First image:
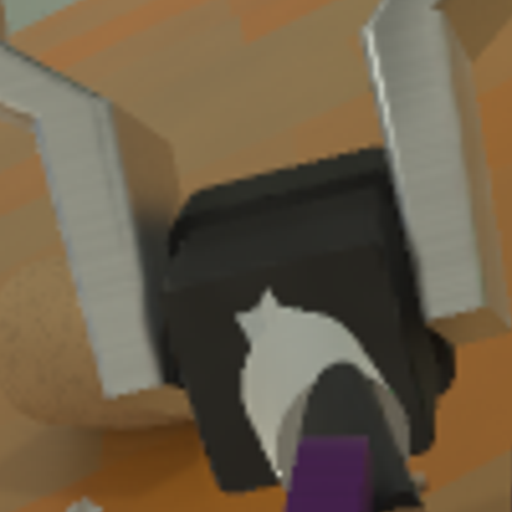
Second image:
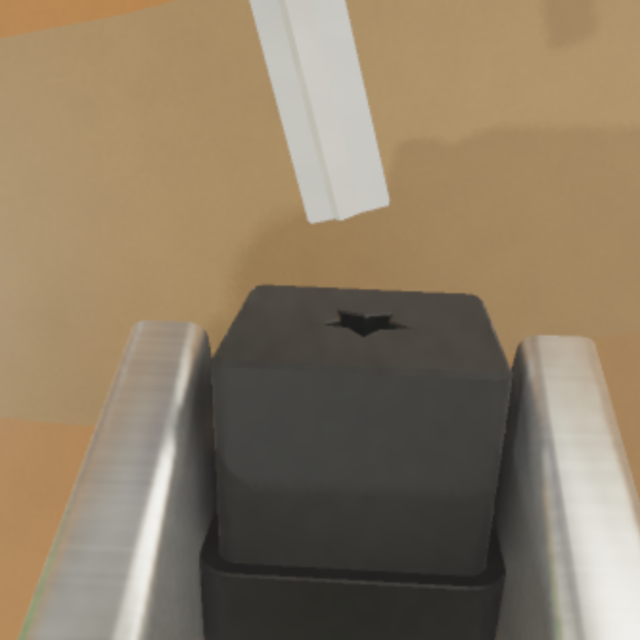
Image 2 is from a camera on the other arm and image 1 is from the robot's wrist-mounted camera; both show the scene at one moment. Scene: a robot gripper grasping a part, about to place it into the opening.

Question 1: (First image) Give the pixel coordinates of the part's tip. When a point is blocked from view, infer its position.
(268, 322)
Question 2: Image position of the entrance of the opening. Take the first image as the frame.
(295, 372)
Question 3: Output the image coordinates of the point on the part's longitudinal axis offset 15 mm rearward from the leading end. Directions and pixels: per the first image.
(306, 386)
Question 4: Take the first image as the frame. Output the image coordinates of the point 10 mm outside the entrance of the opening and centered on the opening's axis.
(283, 419)
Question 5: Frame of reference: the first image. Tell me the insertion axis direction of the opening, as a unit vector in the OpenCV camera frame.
[0.06, -0.36, 0.93]
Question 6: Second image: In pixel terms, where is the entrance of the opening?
(364, 321)
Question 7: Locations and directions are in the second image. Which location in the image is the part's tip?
(352, 212)
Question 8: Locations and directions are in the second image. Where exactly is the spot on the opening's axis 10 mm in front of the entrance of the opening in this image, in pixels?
(371, 179)
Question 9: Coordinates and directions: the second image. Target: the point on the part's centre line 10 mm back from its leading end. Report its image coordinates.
(308, 27)
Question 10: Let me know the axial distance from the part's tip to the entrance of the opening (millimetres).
9
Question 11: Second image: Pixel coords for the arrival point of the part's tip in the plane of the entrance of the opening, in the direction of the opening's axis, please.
(347, 356)
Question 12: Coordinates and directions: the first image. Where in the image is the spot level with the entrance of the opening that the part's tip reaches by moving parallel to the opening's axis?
(280, 283)
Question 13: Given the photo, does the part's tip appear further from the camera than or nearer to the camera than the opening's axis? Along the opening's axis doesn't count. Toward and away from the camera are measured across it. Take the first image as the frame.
Nearer
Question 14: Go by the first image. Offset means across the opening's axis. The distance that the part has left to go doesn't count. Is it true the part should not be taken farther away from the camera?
No
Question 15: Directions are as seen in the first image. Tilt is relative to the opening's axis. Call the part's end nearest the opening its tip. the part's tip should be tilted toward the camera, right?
yes
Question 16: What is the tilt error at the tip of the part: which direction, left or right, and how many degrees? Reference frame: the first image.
Left, 15.3°
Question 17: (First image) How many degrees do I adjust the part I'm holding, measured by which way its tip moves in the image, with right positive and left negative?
15.3°
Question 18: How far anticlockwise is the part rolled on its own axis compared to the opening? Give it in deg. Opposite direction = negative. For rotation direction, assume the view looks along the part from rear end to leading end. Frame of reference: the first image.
-13.6
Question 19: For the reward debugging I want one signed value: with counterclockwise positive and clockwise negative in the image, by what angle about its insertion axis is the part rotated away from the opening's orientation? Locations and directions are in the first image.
-13.6°
